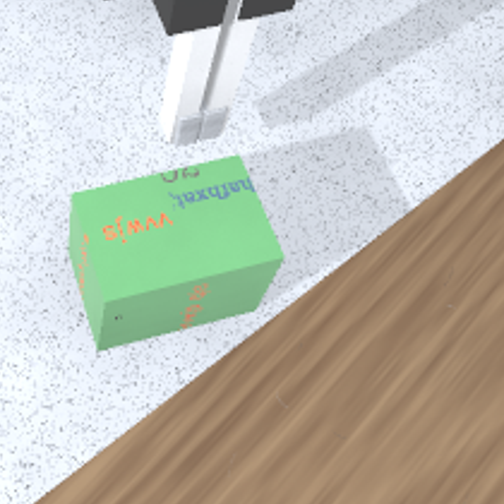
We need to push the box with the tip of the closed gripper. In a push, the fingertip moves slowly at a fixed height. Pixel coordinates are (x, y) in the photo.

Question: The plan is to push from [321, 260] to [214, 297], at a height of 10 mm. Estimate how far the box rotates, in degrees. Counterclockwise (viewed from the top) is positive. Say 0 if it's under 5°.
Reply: -13
